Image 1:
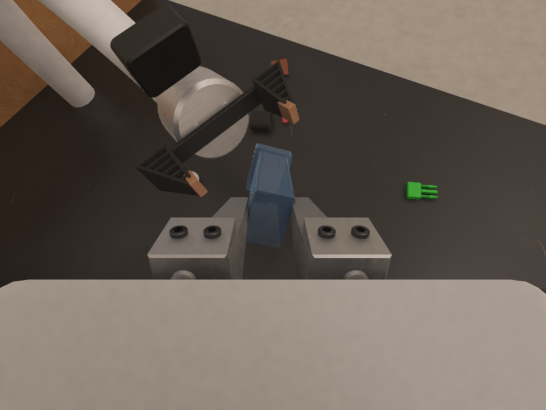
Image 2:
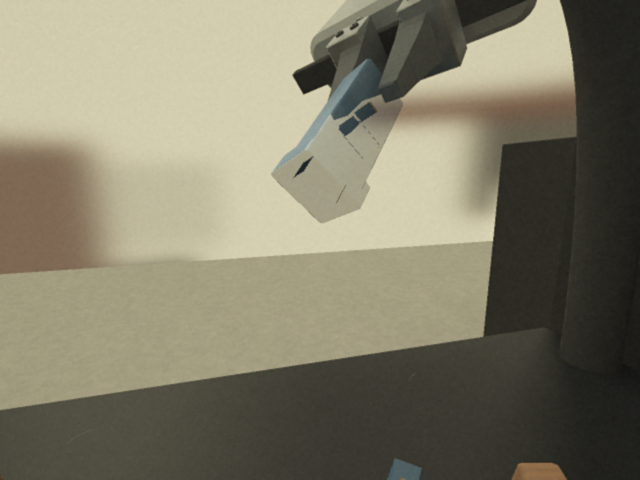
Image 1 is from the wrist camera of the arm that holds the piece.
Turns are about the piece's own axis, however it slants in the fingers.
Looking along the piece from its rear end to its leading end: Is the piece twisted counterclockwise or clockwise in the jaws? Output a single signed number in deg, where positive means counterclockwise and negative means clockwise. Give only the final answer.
-14

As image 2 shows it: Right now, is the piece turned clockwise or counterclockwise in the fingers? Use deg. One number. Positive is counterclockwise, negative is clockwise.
14

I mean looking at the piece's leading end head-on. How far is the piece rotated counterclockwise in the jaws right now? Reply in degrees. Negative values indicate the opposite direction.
14
